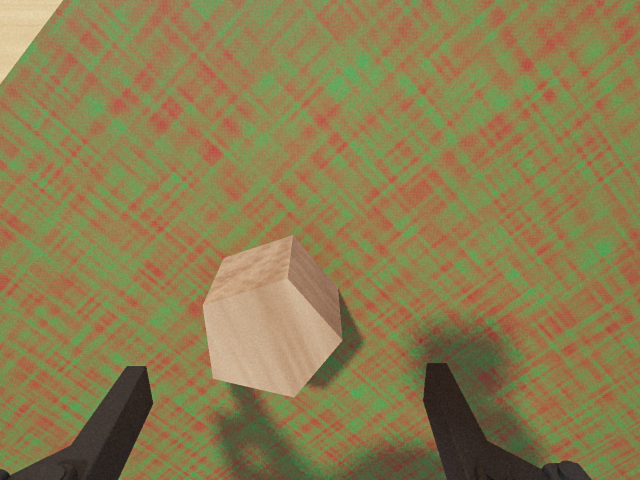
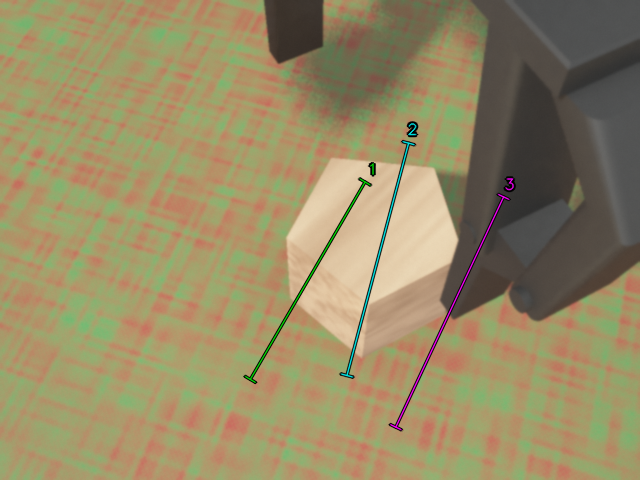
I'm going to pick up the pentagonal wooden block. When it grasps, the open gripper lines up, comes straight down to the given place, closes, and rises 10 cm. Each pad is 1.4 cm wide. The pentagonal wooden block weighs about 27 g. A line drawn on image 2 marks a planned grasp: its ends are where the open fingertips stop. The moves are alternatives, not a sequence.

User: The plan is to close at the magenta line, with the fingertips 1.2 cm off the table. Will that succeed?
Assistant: No.

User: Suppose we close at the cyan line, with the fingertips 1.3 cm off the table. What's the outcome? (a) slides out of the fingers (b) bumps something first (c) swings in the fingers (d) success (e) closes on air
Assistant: d
